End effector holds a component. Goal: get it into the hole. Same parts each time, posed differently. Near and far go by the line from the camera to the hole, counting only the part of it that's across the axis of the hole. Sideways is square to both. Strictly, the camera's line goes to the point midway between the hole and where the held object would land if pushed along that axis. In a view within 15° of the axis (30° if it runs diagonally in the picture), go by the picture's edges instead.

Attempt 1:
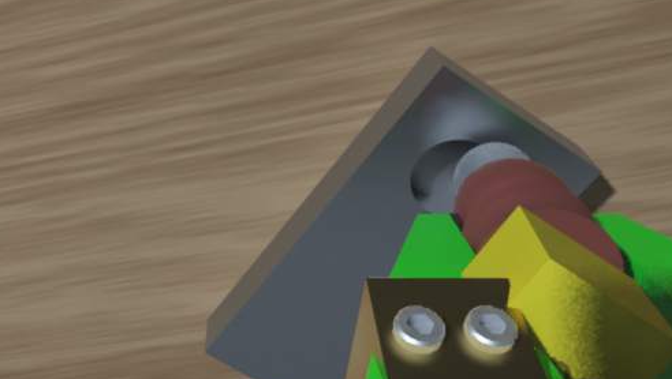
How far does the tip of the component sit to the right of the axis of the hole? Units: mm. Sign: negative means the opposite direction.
6.2
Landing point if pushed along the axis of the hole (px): [488, 170]

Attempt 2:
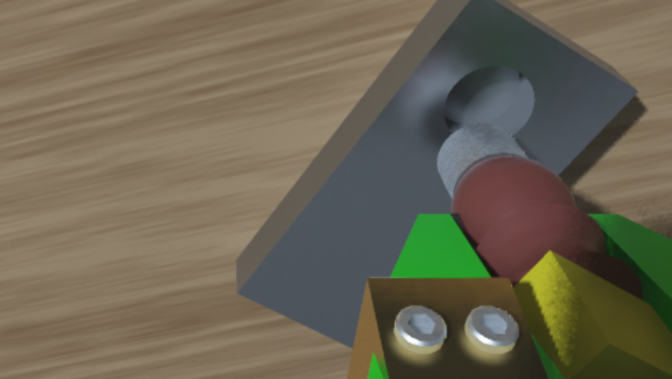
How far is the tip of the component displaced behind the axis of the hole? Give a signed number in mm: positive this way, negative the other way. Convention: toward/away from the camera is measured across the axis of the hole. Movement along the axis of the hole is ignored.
3.8
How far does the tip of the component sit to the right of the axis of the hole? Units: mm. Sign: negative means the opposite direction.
-6.5
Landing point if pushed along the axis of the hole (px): [465, 138]

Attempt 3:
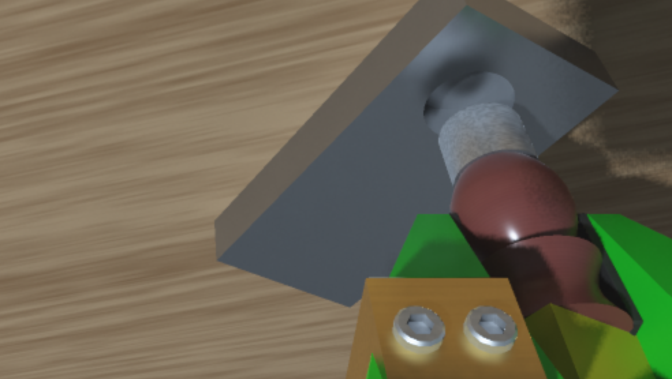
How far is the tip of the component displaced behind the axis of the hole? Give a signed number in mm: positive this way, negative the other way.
-0.3
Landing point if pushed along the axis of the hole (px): [468, 105]
